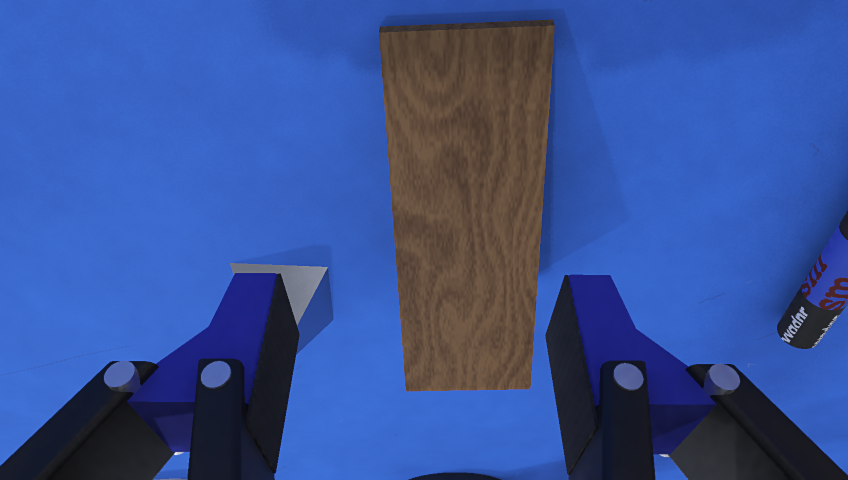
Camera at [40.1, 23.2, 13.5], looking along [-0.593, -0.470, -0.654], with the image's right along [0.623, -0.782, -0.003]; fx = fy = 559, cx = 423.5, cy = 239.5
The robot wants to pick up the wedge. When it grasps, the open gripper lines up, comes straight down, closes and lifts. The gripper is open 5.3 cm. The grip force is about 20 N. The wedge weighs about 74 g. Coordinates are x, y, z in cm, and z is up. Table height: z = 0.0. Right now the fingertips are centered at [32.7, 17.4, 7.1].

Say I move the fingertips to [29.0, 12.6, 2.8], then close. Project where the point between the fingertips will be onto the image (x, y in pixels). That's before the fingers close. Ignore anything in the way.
[466, 297]

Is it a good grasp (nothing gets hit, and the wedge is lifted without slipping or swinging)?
Yes.

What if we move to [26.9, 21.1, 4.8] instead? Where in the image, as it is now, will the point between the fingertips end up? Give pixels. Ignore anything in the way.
[173, 278]

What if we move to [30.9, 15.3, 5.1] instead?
[443, 300]

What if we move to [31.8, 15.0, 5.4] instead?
[474, 300]
